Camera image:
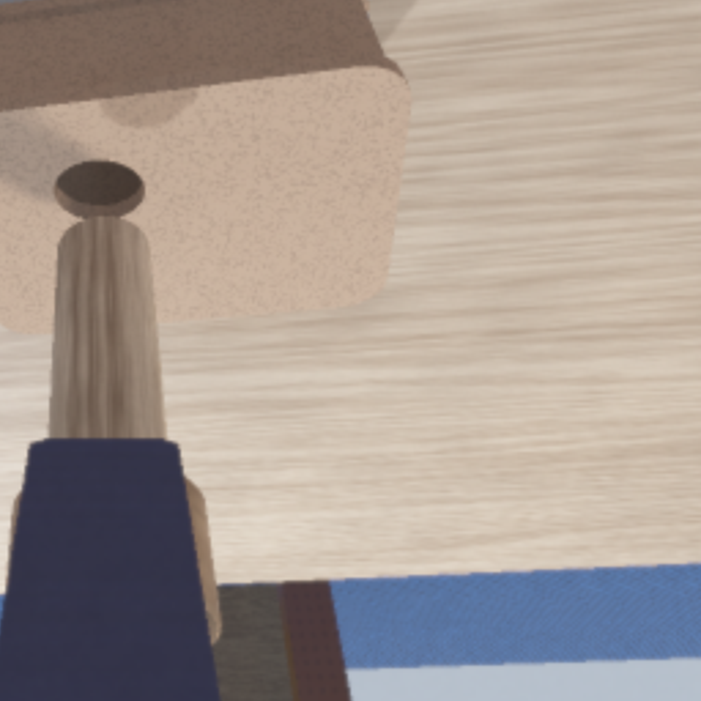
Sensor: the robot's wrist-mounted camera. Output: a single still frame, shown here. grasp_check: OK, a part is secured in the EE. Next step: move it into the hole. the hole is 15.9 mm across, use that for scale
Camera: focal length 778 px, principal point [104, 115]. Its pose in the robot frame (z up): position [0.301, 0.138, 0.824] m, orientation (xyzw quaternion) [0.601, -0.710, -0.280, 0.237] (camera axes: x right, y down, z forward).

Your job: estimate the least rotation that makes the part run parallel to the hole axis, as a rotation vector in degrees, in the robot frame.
[-2, -9, 0]
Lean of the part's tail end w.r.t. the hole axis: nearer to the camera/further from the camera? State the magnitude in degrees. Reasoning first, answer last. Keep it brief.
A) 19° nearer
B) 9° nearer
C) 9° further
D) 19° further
Leading end at [103, 242]
30 mm back along its center line: [106, 399]
If it were straight, that would be at [103, 419]
The difference has a component of 17.3 px nearer to the camera
At about 3.51 px/mm, that's 17.3 / 3.51 = 4.9 mm
Its tail end leans asin(4.9 / 30) = 9° that way, so its leading end points further from the camera
Final answer: B
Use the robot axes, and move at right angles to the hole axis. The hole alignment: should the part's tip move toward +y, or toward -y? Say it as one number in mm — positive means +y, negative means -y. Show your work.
Move to the right ≈ -0.8 mm, along [-0.17, -0.99, 0.00]
Move further from the camera ≈ -0.8 mm, along [-0.99, 0.17, 0.00]
y: -0.8 × -0.99 + -0.8 × 0.17 = 0.7 mm
Final answer: 0.7
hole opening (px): [99, 191]
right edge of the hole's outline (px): [145, 191]
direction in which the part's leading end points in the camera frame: [-0.01, -0.55, 0.83]
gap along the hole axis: 10.5 mm
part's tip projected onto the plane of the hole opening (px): [103, 194]
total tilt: 9°
